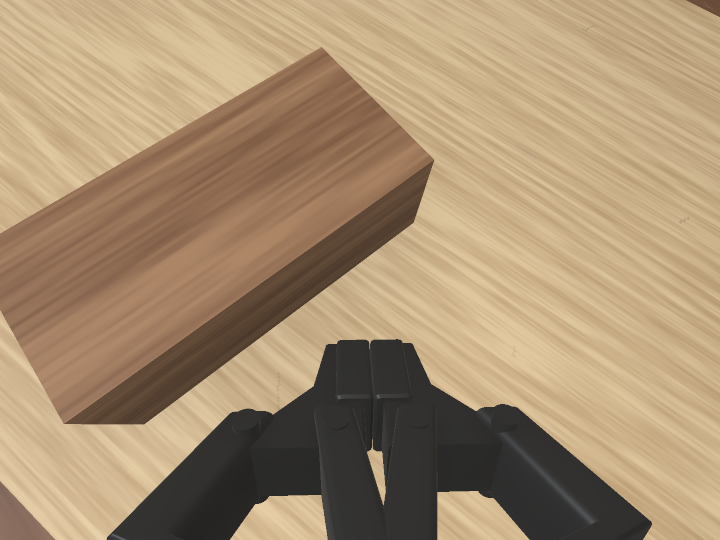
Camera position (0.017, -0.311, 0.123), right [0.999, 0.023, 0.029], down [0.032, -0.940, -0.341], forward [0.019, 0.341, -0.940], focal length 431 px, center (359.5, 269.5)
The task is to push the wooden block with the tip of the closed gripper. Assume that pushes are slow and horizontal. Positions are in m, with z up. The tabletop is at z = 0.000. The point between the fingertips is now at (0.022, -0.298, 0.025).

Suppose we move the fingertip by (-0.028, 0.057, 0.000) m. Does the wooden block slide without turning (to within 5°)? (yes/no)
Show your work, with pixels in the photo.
The push goes from (368, 366) to (267, 147).
In the photo, it goes mostly up.
The center of mass is at (233, 234). Projected to the push's height, it's at (225, 221).
The push's line passes right of the center of mass.
Pushing up, right of the center of mass, turns it counterclockwise.
Answer: no
